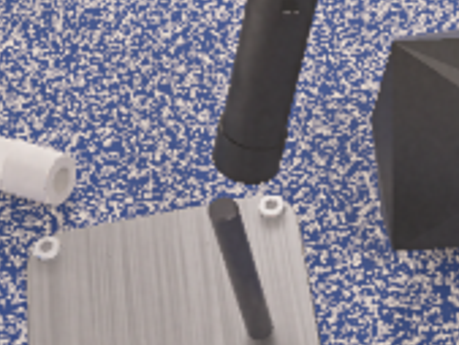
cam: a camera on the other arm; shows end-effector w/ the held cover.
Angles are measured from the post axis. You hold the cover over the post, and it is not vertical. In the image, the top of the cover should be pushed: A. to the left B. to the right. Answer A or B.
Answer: A
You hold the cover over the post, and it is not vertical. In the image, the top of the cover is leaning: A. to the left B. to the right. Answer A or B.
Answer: B
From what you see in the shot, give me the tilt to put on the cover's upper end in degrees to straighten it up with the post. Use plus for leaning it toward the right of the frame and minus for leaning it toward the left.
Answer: -20°
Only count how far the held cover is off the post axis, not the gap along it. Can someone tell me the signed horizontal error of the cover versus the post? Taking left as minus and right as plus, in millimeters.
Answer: +7 mm
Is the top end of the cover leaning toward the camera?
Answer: No
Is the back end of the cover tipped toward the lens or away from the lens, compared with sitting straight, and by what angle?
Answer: Away from the lens, 2°
